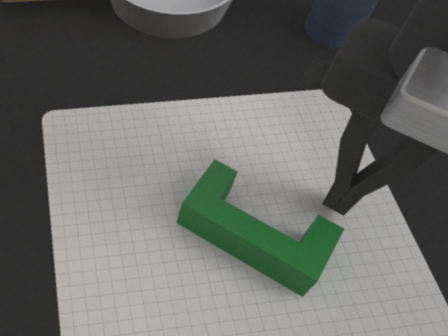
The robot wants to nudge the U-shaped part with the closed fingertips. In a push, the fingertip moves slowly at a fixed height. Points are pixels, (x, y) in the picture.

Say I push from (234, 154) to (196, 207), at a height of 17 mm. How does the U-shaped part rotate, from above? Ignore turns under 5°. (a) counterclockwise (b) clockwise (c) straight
a
